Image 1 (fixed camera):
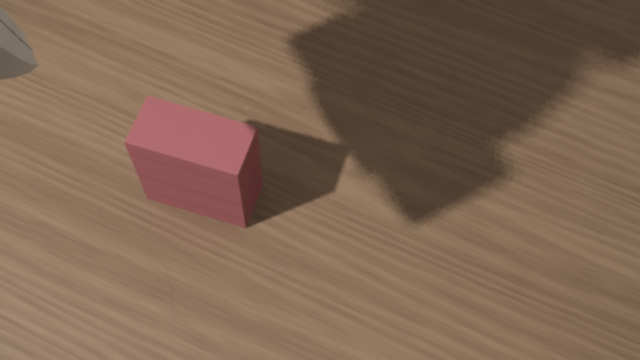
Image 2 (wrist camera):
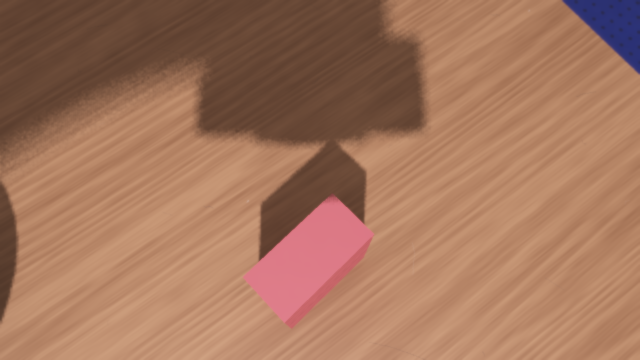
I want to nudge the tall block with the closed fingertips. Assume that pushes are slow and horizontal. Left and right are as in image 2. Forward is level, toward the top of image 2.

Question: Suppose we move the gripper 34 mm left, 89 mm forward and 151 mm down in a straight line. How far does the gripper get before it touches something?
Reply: About 106 mm
